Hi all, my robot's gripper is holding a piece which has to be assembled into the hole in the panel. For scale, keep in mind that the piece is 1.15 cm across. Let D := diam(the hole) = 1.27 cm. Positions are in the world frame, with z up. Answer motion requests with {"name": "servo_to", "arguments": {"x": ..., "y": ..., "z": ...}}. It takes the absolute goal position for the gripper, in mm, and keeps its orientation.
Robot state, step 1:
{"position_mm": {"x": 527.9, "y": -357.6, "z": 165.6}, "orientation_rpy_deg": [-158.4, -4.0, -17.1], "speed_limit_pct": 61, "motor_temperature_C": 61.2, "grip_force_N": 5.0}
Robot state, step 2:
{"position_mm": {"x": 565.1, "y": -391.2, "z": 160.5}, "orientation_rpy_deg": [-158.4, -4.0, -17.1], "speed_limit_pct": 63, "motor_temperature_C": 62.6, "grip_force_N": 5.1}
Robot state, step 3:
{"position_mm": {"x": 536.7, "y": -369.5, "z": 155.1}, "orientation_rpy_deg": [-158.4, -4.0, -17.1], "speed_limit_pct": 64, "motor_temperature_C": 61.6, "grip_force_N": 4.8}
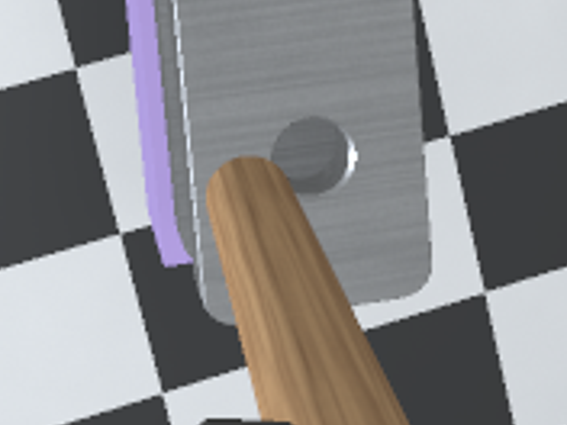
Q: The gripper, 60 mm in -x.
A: {"name": "servo_to", "arguments": {"x": 476.7, "y": -369.5, "z": 155.1}}
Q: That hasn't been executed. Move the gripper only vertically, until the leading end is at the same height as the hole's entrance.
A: {"name": "servo_to", "arguments": {"x": 536.7, "y": -369.5, "z": 134.3}}
